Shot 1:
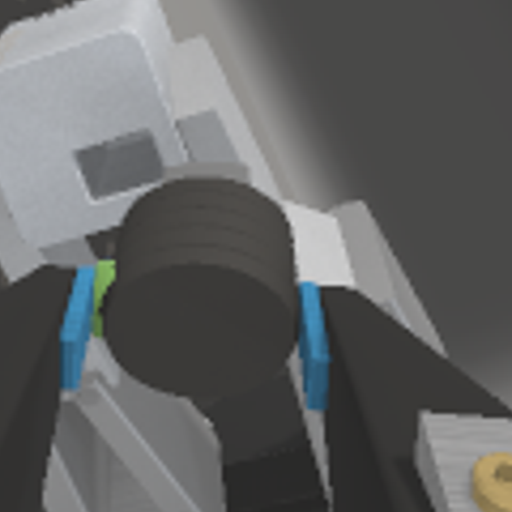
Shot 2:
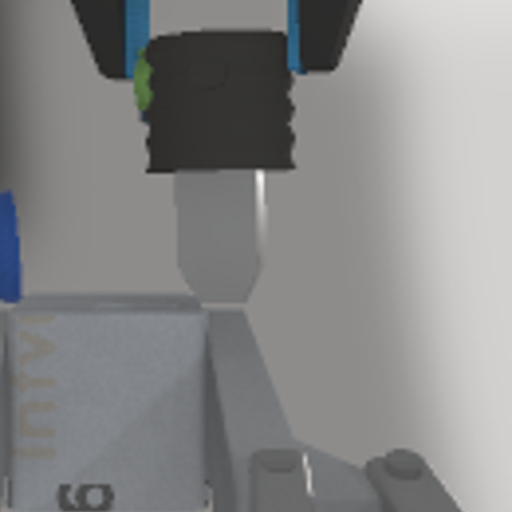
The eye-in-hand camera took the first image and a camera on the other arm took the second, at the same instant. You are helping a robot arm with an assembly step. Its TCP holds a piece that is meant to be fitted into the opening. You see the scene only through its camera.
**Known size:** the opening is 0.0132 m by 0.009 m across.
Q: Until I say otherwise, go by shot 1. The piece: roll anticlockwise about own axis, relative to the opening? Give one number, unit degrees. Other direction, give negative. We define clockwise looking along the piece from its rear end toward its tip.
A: -15
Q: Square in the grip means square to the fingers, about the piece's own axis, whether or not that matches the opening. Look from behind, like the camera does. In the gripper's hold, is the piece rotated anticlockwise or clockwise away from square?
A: It's rotated anticlockwise by 6 degrees.
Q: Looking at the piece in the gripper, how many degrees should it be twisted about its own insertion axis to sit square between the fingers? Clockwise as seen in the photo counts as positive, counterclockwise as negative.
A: 6°
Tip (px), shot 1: (209,175)
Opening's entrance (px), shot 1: (120,167)
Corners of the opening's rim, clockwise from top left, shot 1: (72,154), (148,130), (167,180), (92,202)
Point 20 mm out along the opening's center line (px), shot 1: (105,228)
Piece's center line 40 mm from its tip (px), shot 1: (198,322)
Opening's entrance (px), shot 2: (137,306)
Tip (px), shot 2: (223,302)
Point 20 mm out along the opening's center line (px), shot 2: (137,183)
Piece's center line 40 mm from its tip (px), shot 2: (217,51)
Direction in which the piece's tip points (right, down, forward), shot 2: [0.02, 1.00, -0.05]
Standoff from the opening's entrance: 1 mm
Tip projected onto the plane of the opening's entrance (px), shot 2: (223,310)
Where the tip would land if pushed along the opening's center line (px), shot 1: (209,172)
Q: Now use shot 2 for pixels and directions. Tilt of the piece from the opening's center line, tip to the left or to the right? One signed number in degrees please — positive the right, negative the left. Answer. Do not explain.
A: 1
